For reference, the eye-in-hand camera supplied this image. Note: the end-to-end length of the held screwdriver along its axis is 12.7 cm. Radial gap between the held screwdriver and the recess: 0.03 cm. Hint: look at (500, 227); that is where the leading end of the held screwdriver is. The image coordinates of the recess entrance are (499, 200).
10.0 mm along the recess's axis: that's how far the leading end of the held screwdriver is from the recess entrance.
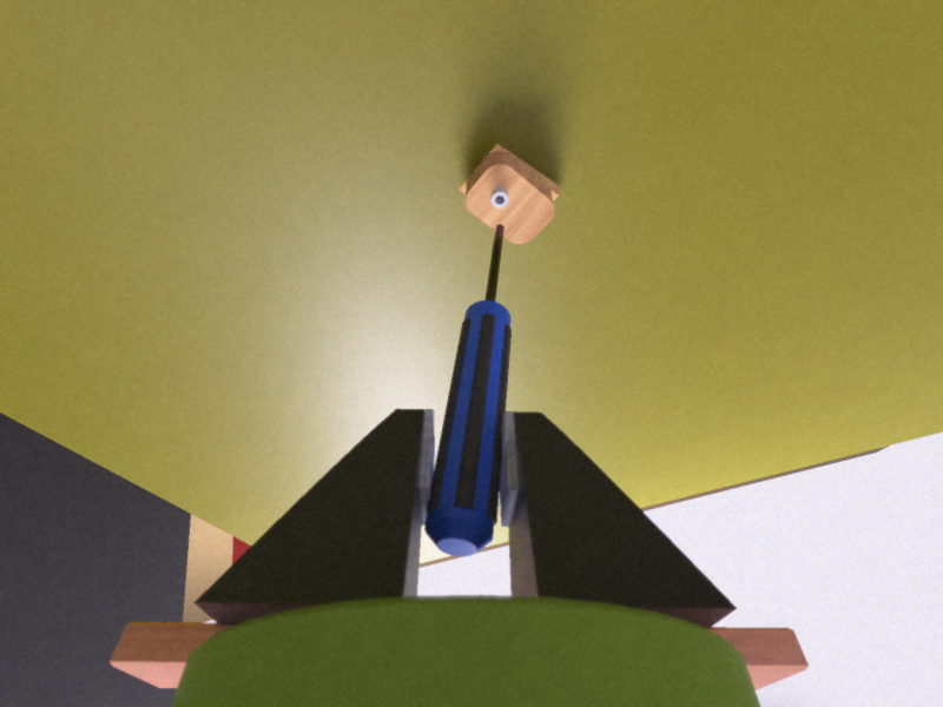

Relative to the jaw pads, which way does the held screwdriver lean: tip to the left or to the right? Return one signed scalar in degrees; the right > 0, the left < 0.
7
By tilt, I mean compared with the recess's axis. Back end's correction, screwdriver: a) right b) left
a
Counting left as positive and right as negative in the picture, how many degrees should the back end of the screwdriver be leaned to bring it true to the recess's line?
-5°
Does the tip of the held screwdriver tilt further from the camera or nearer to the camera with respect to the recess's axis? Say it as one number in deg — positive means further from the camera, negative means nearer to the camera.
2
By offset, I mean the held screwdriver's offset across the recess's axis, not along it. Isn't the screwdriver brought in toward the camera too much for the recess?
No
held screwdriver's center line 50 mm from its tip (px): (489, 307)
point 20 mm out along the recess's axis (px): (501, 227)
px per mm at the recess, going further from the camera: 2.4
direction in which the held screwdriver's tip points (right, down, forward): [0.11, -0.70, 0.70]
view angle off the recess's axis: 28°
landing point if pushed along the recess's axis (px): (499, 214)
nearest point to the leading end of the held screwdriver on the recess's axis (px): (500, 213)
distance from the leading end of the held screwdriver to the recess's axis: 6.1 mm
